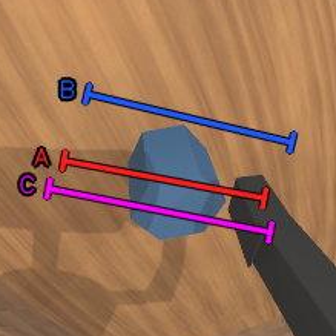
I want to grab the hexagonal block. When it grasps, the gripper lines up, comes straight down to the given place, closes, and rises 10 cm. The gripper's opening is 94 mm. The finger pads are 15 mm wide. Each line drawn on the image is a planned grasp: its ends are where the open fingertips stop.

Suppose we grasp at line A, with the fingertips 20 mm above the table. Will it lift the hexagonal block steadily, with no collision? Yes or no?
Yes
